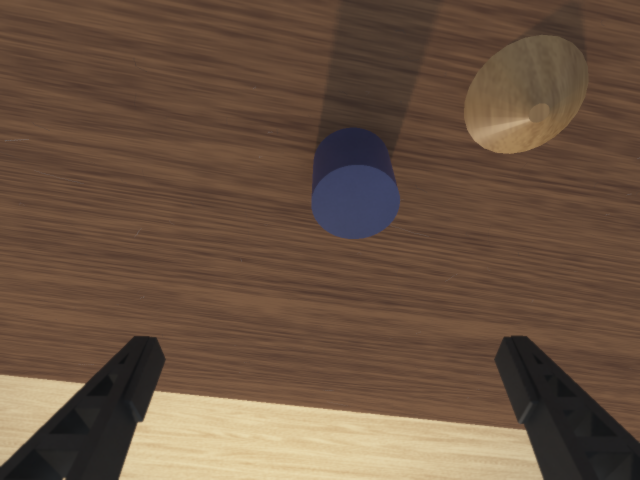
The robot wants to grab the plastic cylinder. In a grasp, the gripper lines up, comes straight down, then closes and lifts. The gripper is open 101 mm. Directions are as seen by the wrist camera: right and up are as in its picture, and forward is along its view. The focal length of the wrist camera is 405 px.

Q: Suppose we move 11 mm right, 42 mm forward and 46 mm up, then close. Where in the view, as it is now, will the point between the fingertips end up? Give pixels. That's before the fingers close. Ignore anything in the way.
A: (353, 206)

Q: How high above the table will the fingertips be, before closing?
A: 39 mm

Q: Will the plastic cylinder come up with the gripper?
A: No.
